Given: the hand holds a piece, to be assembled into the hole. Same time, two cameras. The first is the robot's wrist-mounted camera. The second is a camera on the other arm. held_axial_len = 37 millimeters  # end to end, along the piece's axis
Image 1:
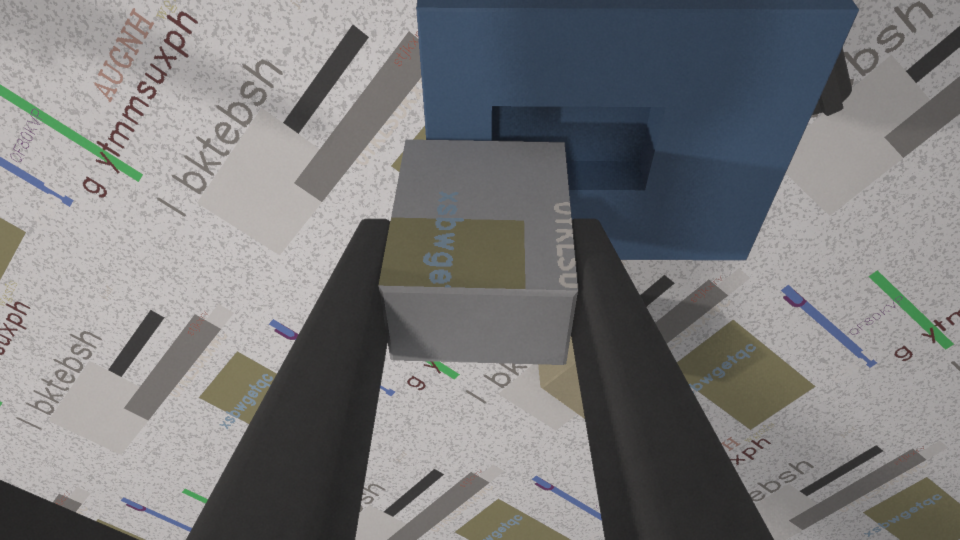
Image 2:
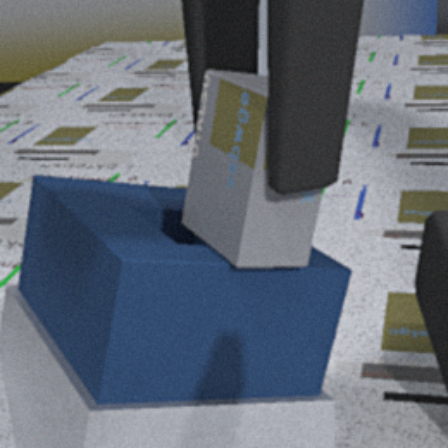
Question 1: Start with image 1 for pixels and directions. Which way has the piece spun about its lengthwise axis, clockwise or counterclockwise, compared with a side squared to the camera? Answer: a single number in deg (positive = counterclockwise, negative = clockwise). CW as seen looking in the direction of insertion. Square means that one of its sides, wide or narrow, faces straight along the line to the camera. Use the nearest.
2

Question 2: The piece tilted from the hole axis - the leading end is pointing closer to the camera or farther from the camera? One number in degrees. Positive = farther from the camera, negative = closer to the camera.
3

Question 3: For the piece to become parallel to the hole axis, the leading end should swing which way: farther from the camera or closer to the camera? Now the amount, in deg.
closer, 3°

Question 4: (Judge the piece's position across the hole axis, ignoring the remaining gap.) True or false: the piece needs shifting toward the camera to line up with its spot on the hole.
True

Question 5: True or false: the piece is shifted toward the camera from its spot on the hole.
False

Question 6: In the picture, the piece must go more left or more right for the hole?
More right

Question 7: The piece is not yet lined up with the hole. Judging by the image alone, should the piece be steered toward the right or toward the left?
Toward the right

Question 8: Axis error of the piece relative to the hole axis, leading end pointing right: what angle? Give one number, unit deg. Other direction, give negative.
1
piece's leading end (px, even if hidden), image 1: (484, 177)
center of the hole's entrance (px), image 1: (572, 150)
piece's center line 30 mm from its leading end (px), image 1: (479, 296)
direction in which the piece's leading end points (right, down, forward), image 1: [0.03, -0.72, 0.69]
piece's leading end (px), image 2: (241, 245)
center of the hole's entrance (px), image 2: (188, 226)
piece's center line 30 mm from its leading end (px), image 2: (265, 116)
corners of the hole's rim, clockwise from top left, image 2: (129, 206), (197, 211), (252, 248), (177, 244)
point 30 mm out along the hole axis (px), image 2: (212, 103)
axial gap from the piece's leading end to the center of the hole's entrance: 0.9 mm
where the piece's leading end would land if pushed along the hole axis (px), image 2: (240, 249)
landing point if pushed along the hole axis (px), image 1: (484, 174)

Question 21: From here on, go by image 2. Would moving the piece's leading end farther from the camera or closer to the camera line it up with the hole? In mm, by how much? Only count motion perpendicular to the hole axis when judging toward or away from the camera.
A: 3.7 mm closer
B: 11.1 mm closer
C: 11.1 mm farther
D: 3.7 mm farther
C
